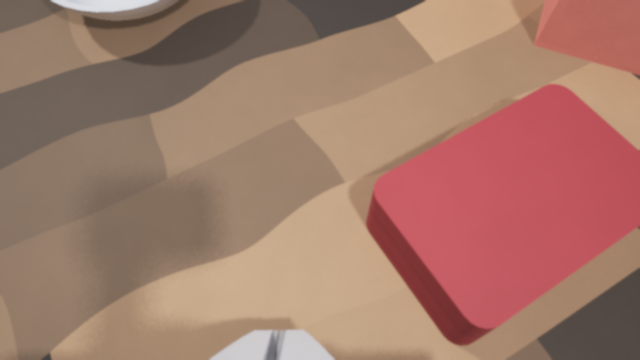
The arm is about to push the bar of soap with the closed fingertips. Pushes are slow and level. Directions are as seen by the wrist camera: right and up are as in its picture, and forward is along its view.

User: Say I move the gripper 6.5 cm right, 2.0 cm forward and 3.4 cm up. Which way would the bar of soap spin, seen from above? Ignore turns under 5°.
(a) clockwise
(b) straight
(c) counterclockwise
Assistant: b

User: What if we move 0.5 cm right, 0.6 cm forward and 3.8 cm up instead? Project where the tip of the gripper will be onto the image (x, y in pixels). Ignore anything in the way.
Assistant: [298, 216]
